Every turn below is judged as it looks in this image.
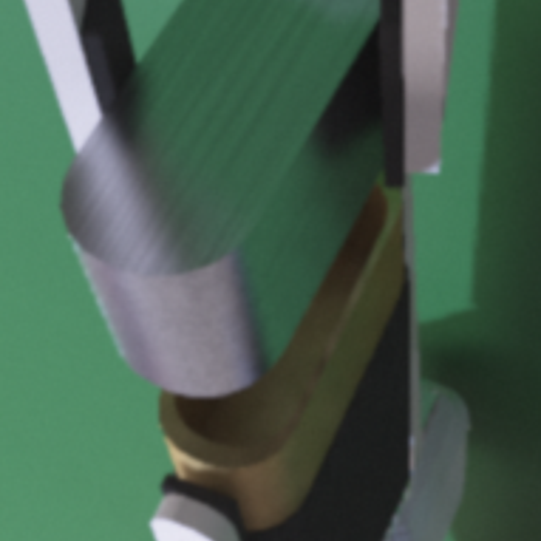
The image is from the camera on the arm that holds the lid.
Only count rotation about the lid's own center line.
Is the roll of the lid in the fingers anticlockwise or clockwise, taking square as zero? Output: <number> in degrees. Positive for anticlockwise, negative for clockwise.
-25
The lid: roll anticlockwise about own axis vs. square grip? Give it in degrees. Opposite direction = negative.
-25
